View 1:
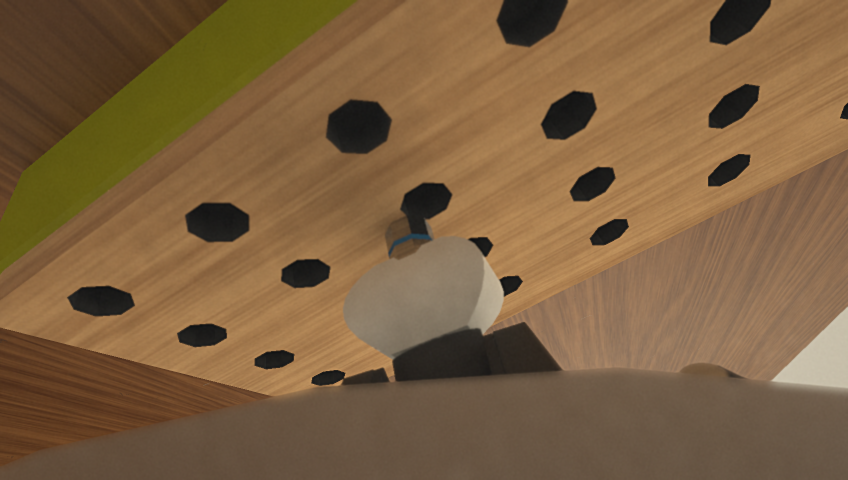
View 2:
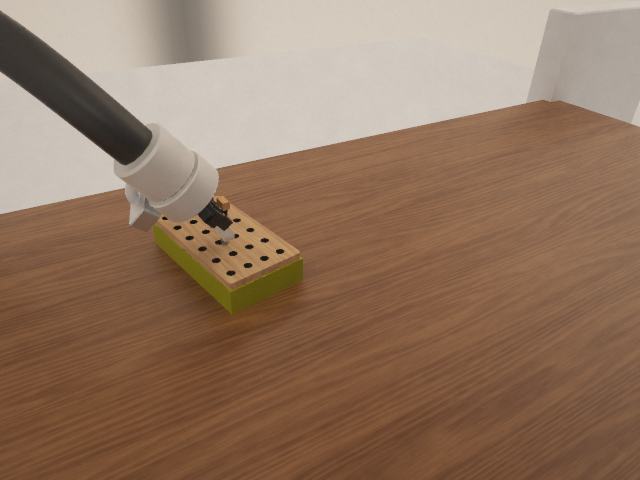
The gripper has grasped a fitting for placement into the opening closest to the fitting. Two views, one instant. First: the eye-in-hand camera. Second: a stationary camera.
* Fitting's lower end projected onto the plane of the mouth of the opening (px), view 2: (224, 243)
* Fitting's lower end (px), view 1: (407, 229)
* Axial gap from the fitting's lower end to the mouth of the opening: 0.5 mm

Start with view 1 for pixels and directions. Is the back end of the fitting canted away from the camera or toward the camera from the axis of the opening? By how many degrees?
1° away
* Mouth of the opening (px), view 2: (219, 242)

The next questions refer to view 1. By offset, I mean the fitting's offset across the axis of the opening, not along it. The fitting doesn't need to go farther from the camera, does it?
No, it doesn't.

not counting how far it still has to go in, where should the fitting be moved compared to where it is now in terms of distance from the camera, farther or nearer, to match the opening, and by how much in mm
nearer, 6.4 mm
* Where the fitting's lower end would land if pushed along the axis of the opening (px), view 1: (407, 228)
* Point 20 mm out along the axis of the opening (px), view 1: (453, 274)
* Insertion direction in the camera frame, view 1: [-0.26, -0.75, 0.61]
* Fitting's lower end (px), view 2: (224, 243)

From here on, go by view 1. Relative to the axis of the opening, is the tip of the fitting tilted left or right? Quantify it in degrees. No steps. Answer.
3° right
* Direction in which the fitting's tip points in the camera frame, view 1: [-0.21, -0.78, 0.59]
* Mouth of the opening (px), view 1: (426, 201)
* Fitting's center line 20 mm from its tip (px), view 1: (425, 304)
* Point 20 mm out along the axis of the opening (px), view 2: (217, 229)
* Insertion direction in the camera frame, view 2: [-0.03, 0.84, 0.55]
